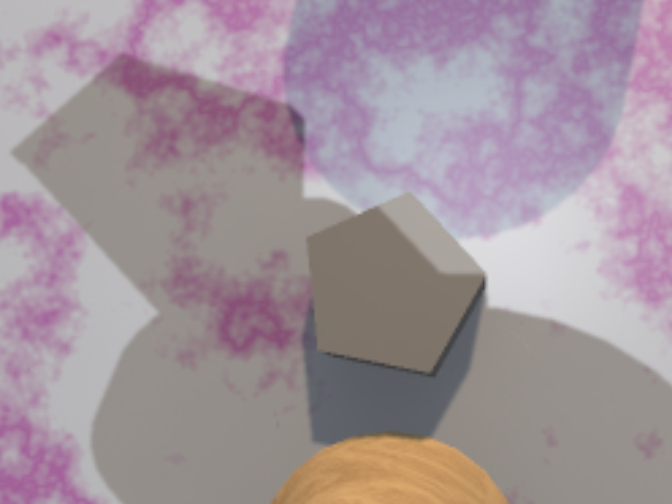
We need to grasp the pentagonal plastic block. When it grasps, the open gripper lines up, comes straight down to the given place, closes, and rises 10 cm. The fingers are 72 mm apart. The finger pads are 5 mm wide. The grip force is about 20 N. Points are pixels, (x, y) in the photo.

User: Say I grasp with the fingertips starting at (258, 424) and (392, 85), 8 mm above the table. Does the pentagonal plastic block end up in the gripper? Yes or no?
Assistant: No
